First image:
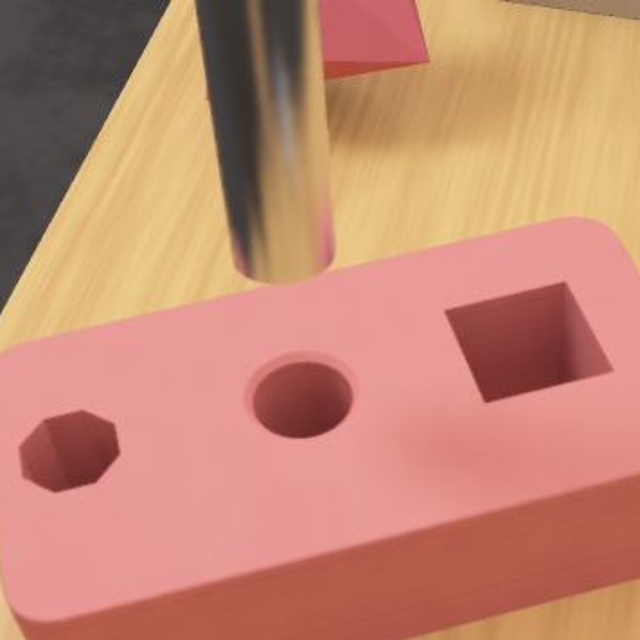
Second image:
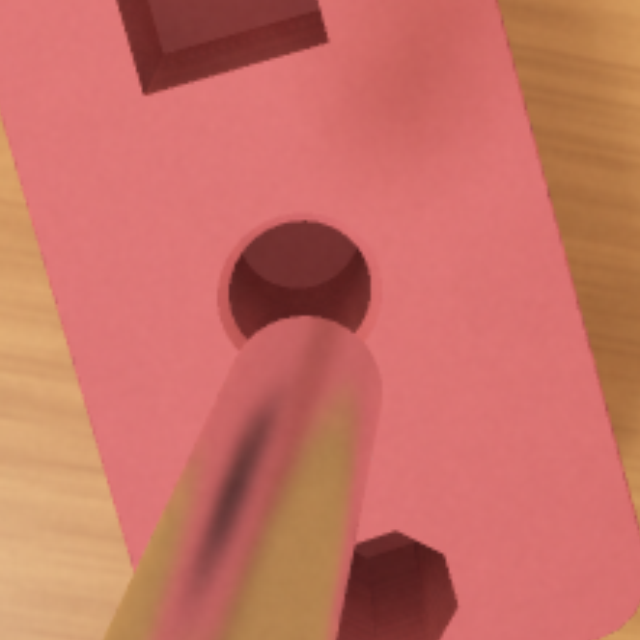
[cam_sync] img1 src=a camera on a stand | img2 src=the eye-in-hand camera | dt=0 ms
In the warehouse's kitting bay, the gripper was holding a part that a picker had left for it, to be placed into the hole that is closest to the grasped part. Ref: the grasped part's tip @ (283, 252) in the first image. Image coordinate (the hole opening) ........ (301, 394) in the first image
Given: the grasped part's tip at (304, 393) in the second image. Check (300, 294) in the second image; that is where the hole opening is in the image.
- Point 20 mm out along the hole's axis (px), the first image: (290, 310)
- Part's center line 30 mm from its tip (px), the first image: (263, 66)
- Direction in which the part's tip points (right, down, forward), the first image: [0.07, 0.72, 0.69]
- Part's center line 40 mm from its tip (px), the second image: (239, 592)
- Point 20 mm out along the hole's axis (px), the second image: (301, 352)
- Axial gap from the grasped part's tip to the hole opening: 0.032 m
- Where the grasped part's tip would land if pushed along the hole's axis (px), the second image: (302, 291)
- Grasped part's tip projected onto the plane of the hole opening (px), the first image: (303, 395)

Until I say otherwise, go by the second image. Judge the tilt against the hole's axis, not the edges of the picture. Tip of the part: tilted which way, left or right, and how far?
7.4° to the right

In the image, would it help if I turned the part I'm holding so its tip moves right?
No

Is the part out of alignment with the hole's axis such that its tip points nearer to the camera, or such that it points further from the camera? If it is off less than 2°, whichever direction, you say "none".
none

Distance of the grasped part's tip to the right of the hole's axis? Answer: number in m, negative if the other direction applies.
0.000

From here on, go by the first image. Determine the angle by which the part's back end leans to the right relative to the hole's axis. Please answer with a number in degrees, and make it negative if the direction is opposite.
1.3
